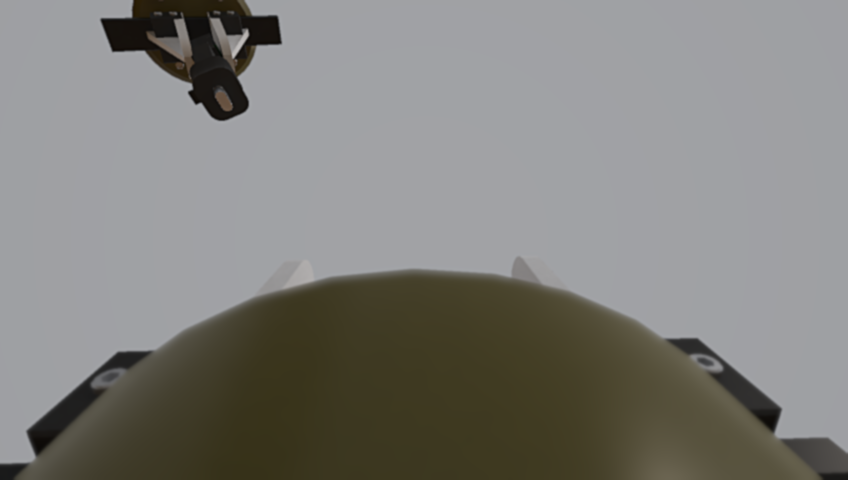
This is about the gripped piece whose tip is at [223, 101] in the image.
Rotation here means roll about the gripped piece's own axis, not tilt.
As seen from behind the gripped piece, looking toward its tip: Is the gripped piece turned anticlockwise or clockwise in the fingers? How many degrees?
Clockwise, 18°

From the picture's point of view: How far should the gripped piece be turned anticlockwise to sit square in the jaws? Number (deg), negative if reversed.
-18

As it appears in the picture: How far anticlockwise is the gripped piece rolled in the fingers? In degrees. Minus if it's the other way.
18
